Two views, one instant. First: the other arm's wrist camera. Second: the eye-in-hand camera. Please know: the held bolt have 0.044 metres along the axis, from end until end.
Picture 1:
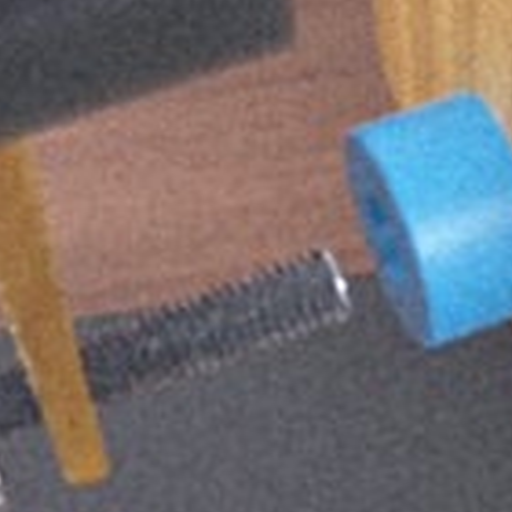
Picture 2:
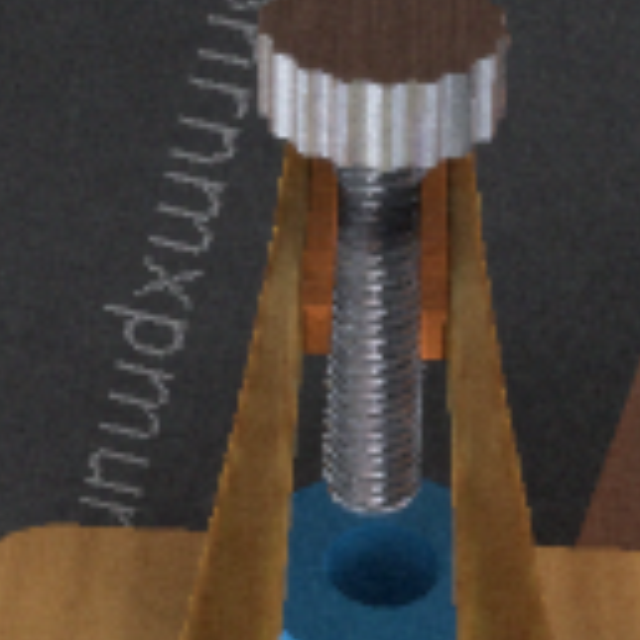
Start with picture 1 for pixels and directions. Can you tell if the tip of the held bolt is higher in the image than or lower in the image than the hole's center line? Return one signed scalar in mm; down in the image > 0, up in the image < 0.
2.3
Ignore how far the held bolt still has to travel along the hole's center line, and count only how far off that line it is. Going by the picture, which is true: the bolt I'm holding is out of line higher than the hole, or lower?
lower
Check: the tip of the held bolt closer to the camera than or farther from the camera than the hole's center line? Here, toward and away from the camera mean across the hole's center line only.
farther
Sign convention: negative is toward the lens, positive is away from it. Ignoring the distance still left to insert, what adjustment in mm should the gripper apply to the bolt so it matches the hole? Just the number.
-1.8
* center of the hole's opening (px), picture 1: x=386, y=239
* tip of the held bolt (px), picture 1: x=336, y=282
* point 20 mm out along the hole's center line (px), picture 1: x=192, y=309
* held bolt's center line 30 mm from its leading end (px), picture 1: x=41, y=390
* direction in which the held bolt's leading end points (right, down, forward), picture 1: [0.92, -0.33, 0.23]
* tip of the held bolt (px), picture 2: x=372, y=484
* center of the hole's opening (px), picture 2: x=382, y=564
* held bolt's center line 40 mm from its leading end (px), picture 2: x=381, y=62
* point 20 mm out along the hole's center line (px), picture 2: x=387, y=363
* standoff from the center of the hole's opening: 5.8 mm
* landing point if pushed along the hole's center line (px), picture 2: x=371, y=540
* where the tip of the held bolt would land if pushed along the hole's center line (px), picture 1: x=390, y=262
